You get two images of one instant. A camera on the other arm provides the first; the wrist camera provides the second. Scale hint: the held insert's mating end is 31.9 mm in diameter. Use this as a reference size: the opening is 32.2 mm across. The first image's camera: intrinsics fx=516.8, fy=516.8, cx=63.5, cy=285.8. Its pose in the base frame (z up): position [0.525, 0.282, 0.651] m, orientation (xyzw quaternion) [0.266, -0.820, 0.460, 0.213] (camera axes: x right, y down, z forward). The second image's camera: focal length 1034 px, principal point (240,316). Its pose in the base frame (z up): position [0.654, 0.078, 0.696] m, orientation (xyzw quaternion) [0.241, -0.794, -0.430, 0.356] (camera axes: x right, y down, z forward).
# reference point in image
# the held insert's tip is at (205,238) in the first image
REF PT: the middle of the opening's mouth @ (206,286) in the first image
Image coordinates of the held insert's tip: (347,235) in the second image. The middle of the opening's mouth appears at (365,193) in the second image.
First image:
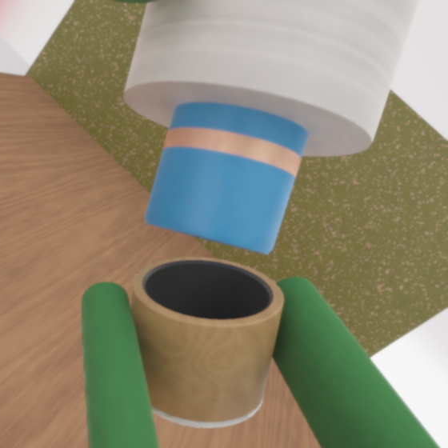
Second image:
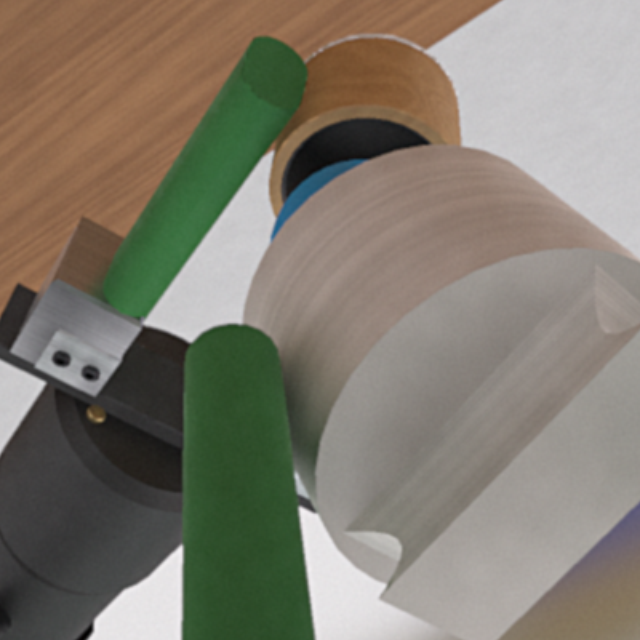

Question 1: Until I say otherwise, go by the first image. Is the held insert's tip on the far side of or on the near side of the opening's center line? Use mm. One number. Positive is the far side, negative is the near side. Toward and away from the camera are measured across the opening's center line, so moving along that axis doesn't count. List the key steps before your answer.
The first image: leading end at (205,238), opening at (206,286)
The second image: leading end at (347,235), opening at (365,193)
Let g be the gap along the axis, d the offset away from the first image's camera, and s the offset to the right in the first image
s ≈ -1.8 mm
In the first image it looks 11.9 mm out along the axis: 0.89 g + 0.45 d = 11.9
In the second image it looks 8.1 mm out along the axis: 0.54 g - 0.56 d + 0.63 s = 8.1
Solving: g = 14.6 mm, d = -2.4 mm
Answer: -2.4
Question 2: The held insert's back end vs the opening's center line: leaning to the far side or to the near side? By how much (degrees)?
far side, 23°
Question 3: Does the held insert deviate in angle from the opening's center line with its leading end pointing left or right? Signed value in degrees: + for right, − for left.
-9
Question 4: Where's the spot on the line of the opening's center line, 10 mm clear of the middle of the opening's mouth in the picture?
(210,252)
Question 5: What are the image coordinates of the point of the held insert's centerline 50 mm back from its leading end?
(265,33)
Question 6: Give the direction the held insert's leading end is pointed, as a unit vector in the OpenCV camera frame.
[-0.25, 0.96, 0.14]
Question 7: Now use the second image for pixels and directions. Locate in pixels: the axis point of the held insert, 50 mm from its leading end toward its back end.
(466,379)
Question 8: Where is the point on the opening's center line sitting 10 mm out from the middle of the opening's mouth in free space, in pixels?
(363,221)
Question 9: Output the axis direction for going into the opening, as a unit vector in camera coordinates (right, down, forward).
[0.12, -0.64, 0.76]
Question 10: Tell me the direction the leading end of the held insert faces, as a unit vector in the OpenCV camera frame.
[-0.27, -0.49, 0.83]
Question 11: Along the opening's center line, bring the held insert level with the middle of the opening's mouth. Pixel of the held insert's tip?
(350,193)
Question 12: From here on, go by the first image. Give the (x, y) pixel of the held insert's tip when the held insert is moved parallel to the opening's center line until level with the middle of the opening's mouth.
(198,289)
